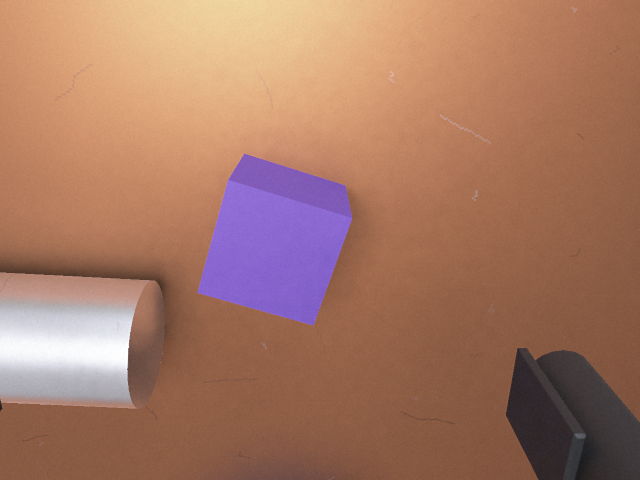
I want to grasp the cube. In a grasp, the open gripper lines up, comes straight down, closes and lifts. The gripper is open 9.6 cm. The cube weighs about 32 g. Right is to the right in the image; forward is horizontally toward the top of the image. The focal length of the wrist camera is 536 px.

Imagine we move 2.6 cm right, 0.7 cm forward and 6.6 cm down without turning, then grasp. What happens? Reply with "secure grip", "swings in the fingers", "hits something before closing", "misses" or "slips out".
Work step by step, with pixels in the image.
Open fingertips: (204, 224) and (525, 230)
Their height above the table: 1.2 cm
Way in: clear.
The fingers overlap it by 2.1 cm from their tips.
Width at the pads: 3.2 cm
Once gripped, the pads press on it head-on.
Weight: about 32 g
Center of mass: (277, 235), 0.2 cm horizontally from the middle of where it's gripped
The pads can hold that.
Answer: secure grip

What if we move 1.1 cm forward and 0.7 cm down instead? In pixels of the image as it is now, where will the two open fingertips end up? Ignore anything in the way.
(3, 304) and (505, 312)

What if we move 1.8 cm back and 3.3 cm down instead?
(82, 359) and (458, 364)

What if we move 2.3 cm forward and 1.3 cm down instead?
(10, 231) and (504, 240)

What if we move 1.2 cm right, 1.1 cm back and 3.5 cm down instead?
(130, 330) and (505, 335)
